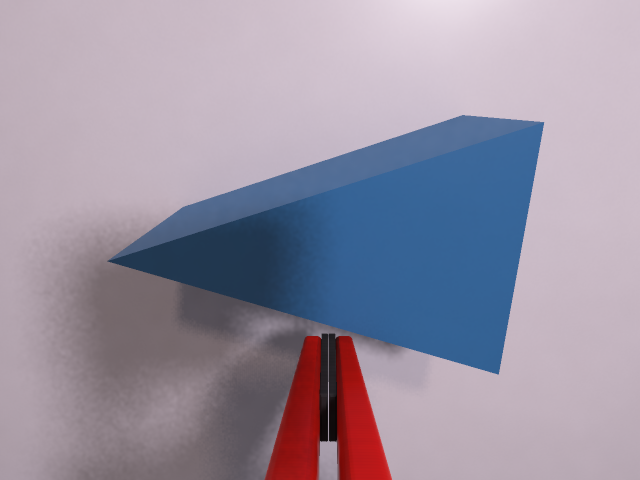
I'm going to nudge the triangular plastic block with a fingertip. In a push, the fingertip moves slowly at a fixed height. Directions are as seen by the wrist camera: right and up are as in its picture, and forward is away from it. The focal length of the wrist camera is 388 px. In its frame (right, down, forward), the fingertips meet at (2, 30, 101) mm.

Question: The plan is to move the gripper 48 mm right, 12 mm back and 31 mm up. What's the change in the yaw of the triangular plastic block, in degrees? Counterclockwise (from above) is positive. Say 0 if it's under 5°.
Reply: 40
